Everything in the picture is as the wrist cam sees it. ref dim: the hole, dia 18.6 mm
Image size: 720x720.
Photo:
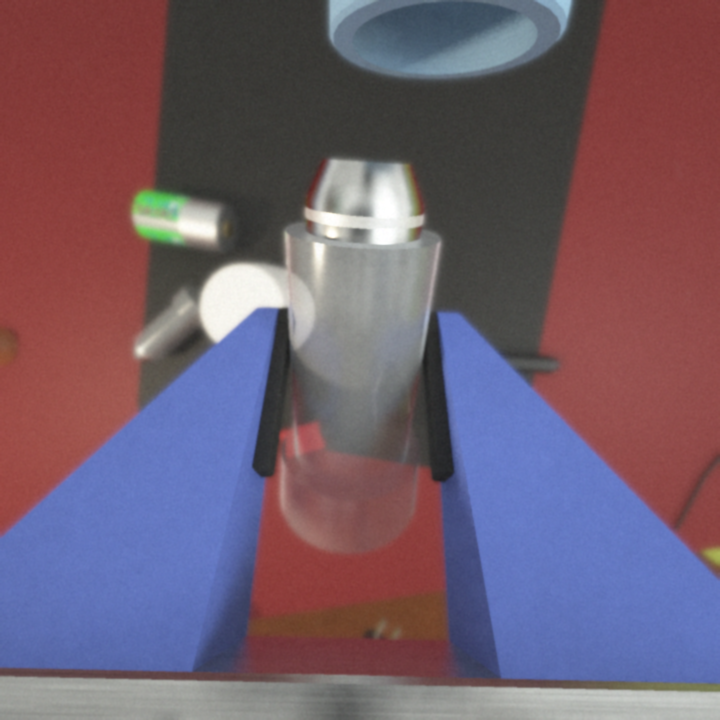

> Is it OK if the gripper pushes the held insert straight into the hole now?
Not yet. Tilt the held insert's rear end 5.0 degrees to the near side, pivoting on its tip. Move the held insert 0.78 cm right and 0.86 cm to the near side. Then guide it straight in.
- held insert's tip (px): (367, 161)
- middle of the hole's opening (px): (440, 45)
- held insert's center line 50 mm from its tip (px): (351, 435)
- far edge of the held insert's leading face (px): (370, 161)
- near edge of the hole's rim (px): (454, 0)
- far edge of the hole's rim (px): (432, 74)
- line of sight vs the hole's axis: 72.9 degrees
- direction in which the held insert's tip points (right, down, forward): [0.06, -0.87, -0.49]
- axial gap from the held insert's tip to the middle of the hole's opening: 1.00 cm
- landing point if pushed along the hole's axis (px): (370, 71)
